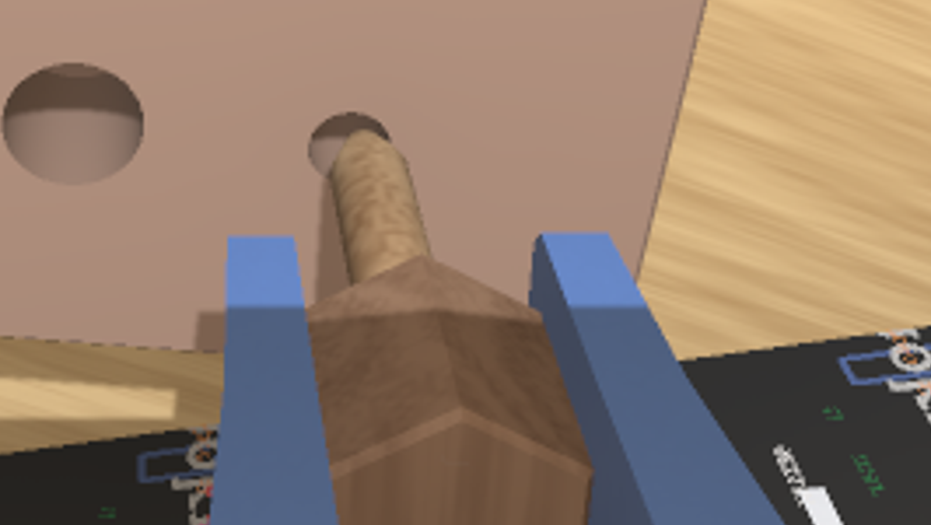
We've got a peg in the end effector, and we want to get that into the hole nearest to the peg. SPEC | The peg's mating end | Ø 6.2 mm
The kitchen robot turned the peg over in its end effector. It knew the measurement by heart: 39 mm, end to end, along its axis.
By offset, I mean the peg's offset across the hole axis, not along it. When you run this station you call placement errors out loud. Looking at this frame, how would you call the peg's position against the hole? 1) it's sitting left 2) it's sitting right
2

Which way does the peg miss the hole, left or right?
right

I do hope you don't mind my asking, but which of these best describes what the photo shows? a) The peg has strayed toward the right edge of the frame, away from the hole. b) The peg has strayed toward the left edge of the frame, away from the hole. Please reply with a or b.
a
